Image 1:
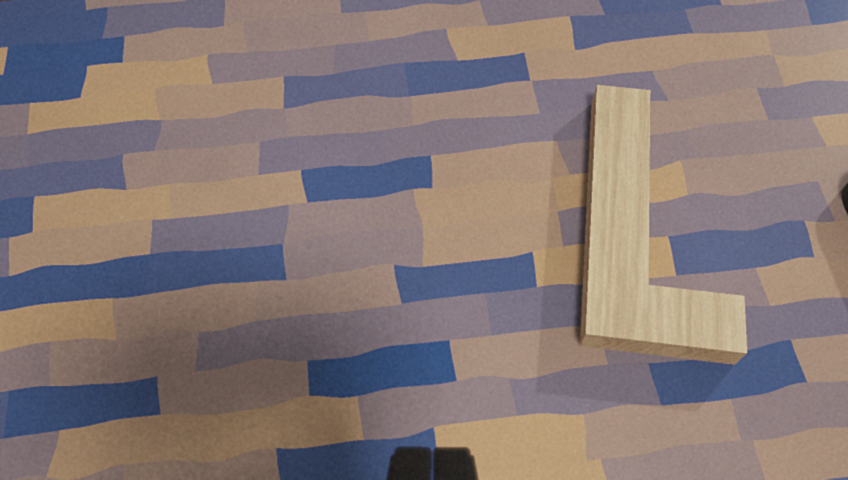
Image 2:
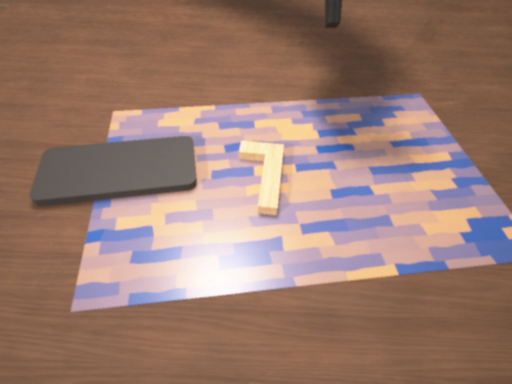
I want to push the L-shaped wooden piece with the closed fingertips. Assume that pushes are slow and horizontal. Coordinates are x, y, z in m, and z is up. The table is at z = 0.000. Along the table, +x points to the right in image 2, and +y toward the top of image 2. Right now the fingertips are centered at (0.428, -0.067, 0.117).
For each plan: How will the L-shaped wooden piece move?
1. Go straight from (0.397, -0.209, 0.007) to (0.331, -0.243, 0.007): It slides, and turns clockwise by about 30° (seen from above).
